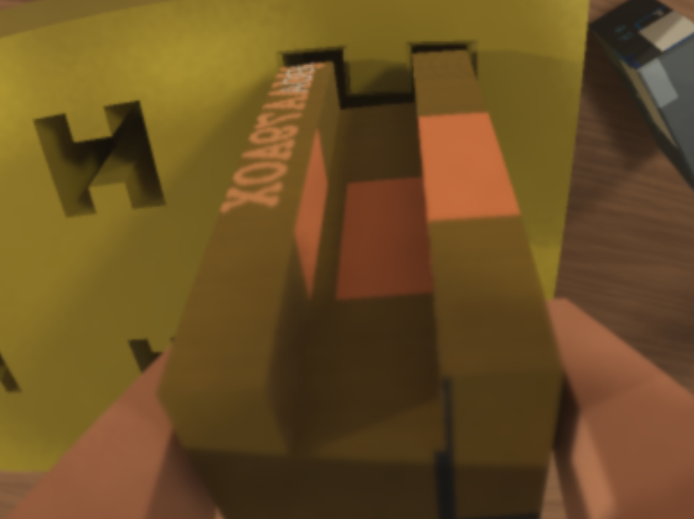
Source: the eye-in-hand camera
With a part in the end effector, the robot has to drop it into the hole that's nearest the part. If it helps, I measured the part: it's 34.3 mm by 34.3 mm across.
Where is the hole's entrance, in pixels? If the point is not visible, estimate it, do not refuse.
(381, 133)
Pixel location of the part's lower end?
(381, 139)
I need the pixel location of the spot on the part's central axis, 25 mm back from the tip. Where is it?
(380, 205)
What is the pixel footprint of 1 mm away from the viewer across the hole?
4.5
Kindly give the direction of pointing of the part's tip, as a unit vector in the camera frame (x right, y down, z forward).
[-0.01, -0.69, 0.73]
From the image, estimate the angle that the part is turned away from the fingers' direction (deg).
2
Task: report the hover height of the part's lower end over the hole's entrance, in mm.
4.0
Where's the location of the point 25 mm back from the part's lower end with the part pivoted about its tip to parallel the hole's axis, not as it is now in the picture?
(386, 204)
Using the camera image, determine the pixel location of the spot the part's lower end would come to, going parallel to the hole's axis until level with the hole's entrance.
(381, 131)
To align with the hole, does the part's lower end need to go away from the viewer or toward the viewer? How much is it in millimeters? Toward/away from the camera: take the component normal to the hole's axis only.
0.5 mm away
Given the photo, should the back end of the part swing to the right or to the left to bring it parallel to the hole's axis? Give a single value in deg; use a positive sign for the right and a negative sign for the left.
2
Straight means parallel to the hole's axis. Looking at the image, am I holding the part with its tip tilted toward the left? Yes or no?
No
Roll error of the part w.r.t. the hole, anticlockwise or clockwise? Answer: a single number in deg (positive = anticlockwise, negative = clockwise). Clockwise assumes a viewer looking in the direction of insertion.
3
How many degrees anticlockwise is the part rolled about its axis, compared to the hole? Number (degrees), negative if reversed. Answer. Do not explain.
3
